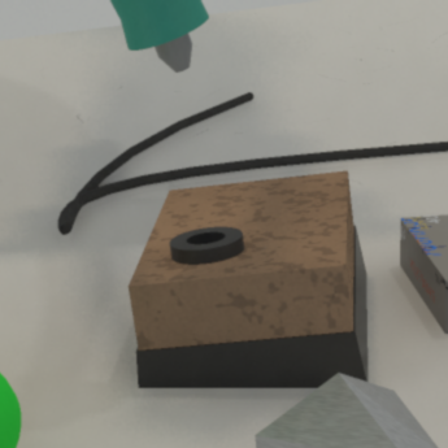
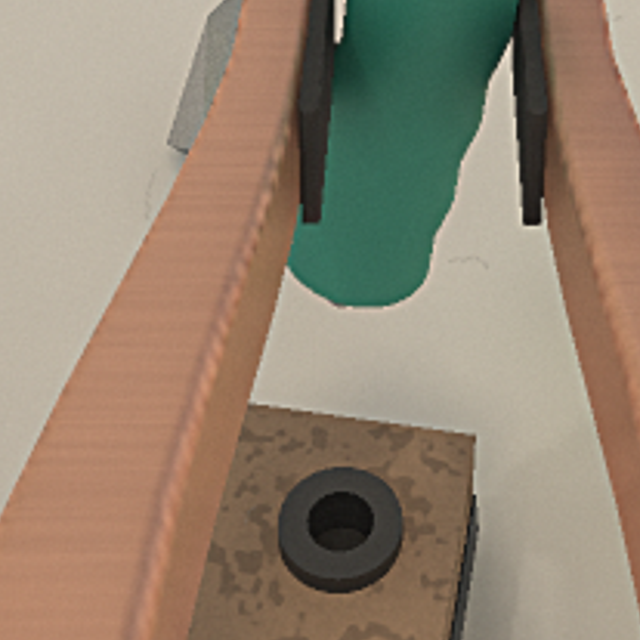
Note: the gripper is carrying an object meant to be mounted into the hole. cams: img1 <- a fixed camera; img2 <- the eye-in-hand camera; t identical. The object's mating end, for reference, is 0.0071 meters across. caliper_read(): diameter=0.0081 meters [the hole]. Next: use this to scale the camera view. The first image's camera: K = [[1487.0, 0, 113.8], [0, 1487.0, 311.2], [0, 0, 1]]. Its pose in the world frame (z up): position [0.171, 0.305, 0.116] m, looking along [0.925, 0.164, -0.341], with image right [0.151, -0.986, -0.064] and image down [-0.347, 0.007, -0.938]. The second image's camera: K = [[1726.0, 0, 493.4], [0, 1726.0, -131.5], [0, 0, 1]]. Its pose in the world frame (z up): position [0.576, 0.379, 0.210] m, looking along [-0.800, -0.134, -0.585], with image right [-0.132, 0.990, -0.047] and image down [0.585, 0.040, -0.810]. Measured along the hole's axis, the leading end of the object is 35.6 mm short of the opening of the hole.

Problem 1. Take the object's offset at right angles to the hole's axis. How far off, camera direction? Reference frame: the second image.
4.6 mm too far from the camera.
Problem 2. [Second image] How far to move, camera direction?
4.6 mm toward the camera.
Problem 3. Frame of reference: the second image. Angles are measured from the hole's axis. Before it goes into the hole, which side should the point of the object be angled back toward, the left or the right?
It should be angled back toward the right.
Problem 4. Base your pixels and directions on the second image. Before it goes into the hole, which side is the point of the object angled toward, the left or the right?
It's angled toward the left.
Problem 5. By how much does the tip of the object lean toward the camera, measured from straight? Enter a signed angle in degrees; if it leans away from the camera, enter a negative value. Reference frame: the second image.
2°
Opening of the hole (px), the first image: (205, 238)
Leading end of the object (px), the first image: (182, 69)
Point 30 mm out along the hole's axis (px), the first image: (185, 93)
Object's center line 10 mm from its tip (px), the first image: (164, 20)
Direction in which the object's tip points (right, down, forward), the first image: [0.37, 0.86, 0.36]
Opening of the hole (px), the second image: (340, 521)
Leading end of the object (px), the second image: (339, 296)
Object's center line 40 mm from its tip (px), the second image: (427, 19)
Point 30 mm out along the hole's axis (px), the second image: (338, 363)
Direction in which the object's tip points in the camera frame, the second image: [-0.26, 0.81, 0.53]
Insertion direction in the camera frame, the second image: [-0.04, 0.80, 0.59]
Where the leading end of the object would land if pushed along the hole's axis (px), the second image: (342, 487)
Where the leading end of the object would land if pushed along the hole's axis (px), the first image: (207, 244)
